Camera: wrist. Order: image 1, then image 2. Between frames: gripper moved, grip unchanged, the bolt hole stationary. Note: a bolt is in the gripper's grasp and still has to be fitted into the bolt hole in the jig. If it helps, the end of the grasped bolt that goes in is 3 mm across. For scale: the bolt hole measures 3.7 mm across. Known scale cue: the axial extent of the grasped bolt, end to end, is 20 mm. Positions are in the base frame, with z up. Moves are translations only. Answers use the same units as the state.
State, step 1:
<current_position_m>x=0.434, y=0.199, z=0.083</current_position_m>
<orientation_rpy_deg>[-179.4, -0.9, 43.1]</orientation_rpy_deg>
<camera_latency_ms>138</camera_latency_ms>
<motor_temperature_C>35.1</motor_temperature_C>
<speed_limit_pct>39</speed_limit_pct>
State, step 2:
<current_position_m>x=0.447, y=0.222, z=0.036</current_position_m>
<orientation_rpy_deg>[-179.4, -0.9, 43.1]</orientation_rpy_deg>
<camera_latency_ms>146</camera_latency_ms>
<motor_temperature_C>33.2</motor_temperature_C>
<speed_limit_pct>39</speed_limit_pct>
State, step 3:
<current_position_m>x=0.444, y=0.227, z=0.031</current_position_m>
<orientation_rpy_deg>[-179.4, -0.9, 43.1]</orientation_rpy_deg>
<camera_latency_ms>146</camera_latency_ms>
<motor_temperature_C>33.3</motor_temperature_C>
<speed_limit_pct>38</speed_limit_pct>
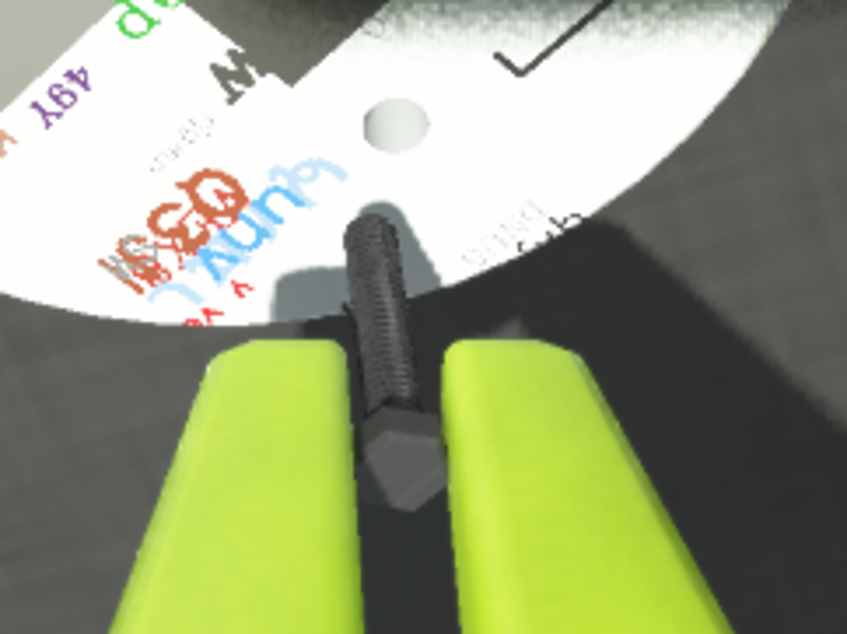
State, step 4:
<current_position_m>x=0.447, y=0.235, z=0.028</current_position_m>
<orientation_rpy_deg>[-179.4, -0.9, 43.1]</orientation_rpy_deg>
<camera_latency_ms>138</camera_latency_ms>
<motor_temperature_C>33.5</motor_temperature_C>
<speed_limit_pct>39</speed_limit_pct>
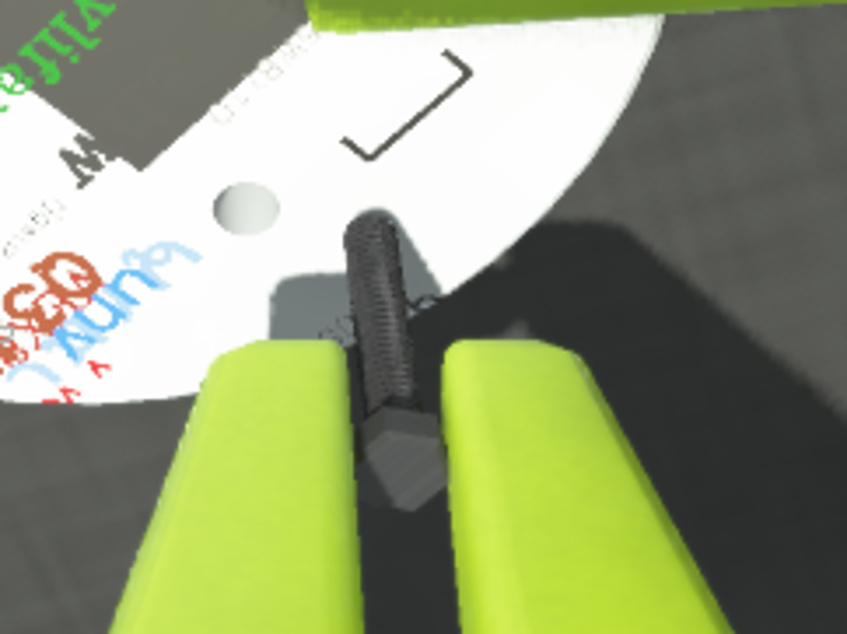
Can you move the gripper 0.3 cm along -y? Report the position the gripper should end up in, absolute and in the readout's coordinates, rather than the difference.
x=0.447, y=0.232, z=0.028

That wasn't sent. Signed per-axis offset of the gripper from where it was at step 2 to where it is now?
x=0.000, y=0.013, z=-0.008

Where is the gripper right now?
x=0.447, y=0.235, z=0.028
